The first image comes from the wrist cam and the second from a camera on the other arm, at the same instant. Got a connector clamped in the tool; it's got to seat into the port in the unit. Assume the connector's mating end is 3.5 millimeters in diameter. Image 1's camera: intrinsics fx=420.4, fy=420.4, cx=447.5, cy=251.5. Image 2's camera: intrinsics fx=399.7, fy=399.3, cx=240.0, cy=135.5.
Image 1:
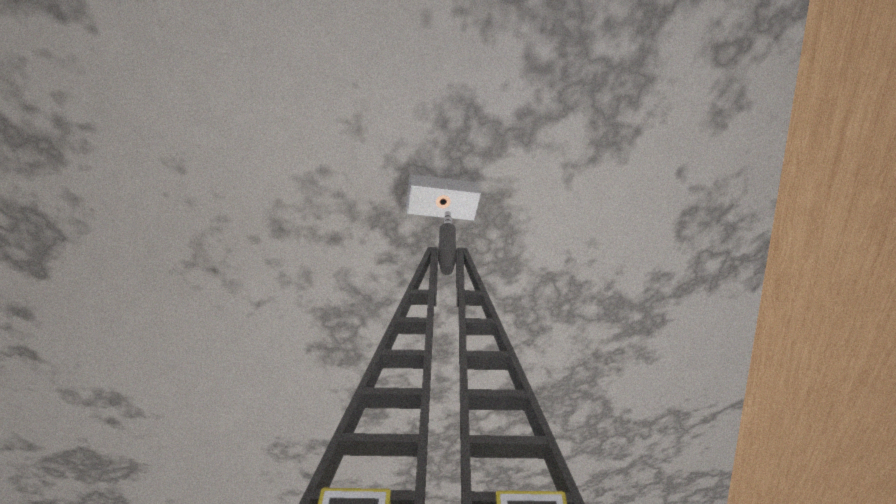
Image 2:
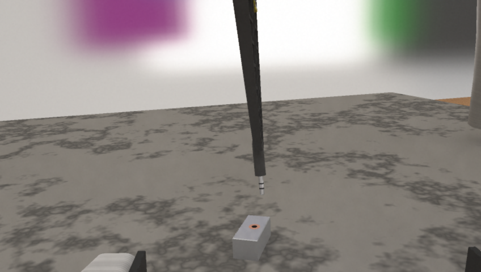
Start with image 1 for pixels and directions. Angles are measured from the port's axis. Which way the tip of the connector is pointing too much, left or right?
It points too much to the right.
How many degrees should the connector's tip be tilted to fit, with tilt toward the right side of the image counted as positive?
-8°
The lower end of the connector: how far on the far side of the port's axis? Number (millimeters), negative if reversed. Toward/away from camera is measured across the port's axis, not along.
-6.4
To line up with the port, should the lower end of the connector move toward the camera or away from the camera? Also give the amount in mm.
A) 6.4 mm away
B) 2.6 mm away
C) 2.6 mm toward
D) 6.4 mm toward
A
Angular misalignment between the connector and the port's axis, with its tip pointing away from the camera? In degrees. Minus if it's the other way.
-2
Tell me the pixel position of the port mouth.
(443, 201)
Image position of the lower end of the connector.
(447, 213)
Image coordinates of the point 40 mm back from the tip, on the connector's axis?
(447, 265)
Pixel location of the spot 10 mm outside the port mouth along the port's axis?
(445, 210)
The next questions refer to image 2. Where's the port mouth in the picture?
(254, 226)
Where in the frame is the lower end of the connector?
(262, 194)
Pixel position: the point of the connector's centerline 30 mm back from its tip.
(258, 152)
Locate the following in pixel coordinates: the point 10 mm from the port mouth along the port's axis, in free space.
(253, 213)
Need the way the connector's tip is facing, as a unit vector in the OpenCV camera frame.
[0.10, 0.99, 0.09]
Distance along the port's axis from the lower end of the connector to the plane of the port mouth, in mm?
24.6 mm
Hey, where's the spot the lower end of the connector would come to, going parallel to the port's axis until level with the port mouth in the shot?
(263, 226)
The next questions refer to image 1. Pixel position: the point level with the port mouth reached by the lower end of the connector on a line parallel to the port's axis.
(442, 191)
